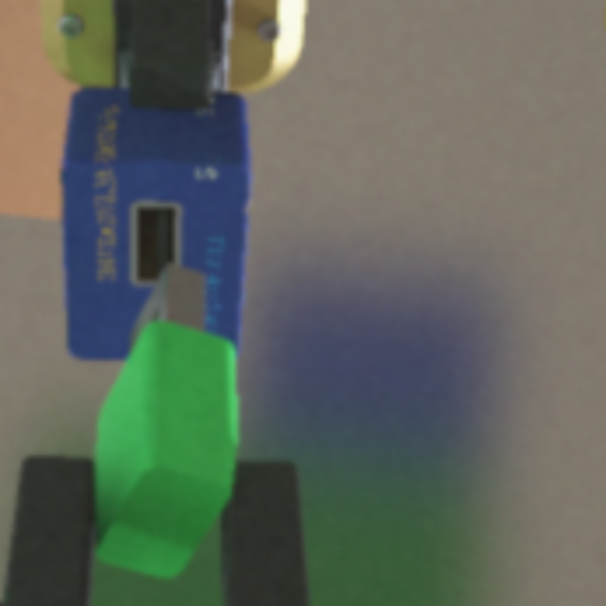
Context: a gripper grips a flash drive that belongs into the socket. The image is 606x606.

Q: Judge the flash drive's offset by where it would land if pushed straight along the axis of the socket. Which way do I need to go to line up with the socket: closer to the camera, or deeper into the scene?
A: Deeper into the scene.

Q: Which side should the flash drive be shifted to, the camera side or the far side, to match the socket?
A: The far side, 4 mm.

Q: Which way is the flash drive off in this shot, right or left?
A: It's off to the right.

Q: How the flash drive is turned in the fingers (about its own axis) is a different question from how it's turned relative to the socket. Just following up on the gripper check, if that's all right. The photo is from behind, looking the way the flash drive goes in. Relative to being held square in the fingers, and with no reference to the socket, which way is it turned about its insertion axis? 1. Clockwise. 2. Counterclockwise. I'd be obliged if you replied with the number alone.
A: 1

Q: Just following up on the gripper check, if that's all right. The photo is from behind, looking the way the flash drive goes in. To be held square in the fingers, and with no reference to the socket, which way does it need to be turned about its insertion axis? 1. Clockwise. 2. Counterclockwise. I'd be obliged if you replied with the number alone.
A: 2

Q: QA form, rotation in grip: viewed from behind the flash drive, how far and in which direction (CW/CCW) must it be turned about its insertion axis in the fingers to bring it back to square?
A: 21° CCW

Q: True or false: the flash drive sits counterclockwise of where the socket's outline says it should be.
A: False.

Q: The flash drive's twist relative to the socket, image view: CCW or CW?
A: CW
